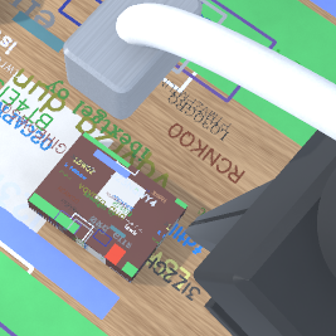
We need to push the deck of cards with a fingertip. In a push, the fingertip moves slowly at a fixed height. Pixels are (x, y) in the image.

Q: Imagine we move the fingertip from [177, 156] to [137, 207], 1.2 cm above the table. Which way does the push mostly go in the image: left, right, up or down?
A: down

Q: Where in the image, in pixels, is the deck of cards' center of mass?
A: [107, 206]

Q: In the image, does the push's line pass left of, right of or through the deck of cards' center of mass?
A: Right of it

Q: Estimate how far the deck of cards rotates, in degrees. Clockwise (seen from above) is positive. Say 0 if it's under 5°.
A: 21
